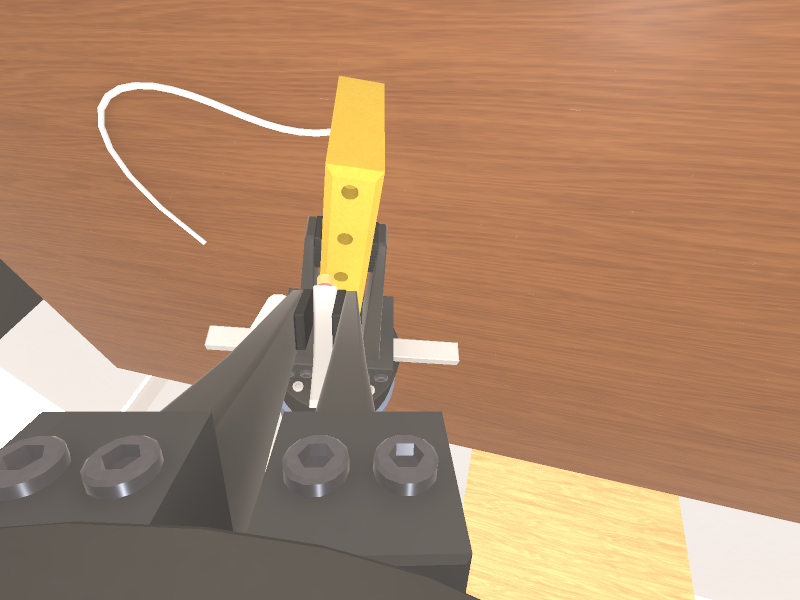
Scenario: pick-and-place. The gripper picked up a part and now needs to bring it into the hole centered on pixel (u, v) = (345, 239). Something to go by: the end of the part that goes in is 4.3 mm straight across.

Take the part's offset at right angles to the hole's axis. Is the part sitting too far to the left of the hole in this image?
Yes
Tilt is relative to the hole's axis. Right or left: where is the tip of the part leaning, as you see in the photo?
left
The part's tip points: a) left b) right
a
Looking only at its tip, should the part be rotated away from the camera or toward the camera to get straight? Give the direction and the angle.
Away from the camera, 7.8°
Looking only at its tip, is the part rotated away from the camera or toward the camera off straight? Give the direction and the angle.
Toward the camera, 7.8°
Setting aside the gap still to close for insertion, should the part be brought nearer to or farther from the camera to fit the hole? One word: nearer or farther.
nearer
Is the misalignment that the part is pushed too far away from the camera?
Yes
